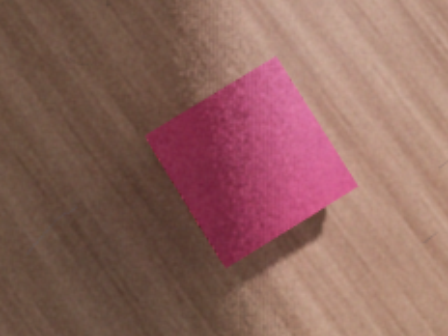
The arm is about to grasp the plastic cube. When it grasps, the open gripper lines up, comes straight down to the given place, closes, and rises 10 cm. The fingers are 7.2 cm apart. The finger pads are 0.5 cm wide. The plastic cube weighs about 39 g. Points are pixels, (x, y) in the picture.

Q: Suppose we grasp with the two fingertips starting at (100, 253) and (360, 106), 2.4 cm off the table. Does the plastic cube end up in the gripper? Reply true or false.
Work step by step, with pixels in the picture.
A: Way in: clear.
The fingers overlap it by 1.1 cm from their tips.
Width at the pads: 3.4 cm
Once gripped, the pads press on it head-on.
Weight: about 39 g
Center of mass: (245, 167), 0.1 cm horizontally from the middle of where it's gripped
The pads can hold that.
Answer: true
